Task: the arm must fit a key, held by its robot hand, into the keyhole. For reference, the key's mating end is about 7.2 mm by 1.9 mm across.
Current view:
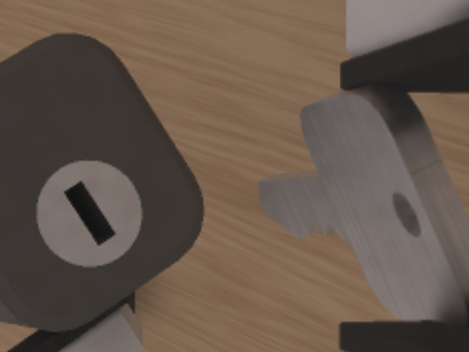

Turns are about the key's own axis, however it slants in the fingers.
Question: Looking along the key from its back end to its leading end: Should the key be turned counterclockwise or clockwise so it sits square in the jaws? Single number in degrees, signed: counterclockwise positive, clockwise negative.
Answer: -26
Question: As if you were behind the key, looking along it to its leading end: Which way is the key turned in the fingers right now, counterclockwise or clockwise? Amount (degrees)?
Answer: 26 degrees counterclockwise
